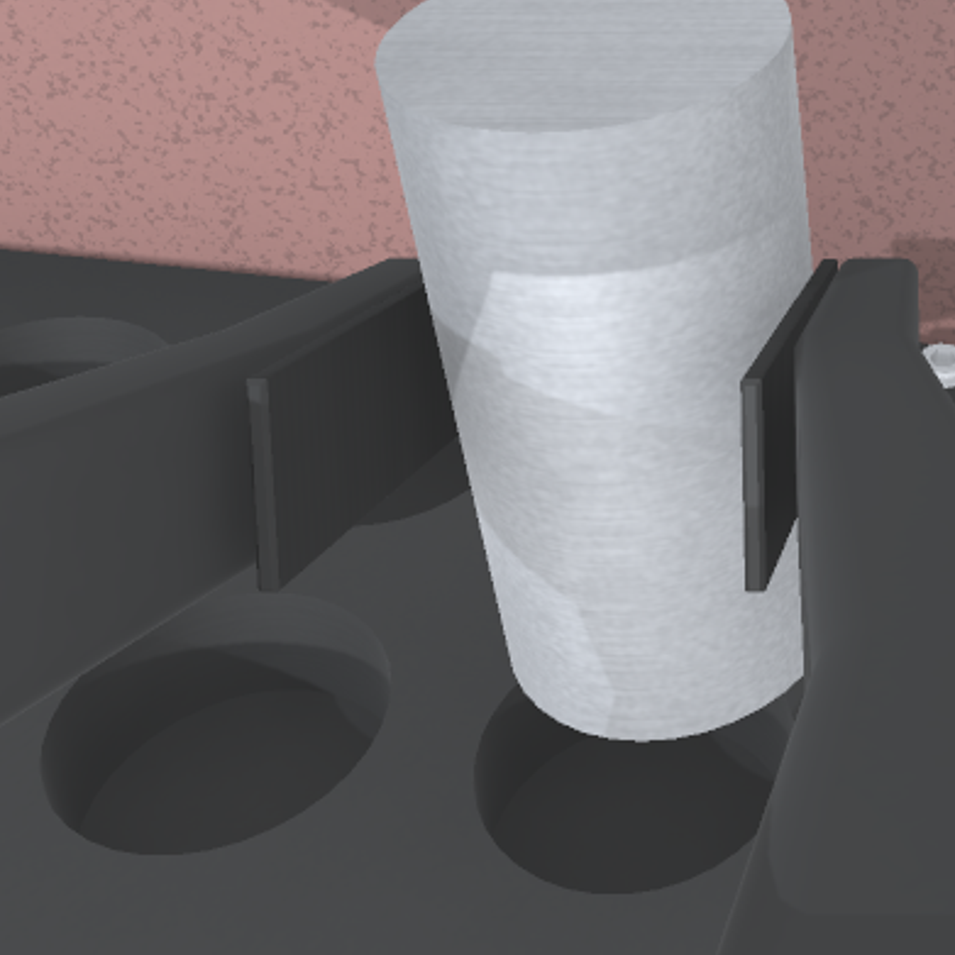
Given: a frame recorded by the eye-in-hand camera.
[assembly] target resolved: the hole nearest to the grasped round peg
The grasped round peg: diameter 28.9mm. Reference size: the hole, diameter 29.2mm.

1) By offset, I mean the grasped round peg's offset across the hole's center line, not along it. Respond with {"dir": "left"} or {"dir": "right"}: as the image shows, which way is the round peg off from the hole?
{"dir": "right"}
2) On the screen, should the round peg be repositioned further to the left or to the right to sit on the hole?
It should be repositioned further to the left.
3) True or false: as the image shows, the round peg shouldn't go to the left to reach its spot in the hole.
False
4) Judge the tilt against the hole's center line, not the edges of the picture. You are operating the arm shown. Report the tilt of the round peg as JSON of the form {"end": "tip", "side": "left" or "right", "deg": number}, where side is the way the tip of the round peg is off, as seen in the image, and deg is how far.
{"end": "tip", "side": "right", "deg": 5}
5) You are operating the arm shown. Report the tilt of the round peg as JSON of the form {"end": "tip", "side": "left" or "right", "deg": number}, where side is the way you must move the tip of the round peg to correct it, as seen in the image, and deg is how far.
{"end": "tip", "side": "left", "deg": 5}
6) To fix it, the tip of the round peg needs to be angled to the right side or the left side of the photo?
It needs to be angled to the left side.
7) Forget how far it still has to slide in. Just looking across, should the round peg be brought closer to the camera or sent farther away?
closer
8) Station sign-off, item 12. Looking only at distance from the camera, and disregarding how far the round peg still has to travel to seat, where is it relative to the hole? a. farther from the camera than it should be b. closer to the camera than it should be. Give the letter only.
a
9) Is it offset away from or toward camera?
Away
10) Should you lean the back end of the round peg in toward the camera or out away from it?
toward
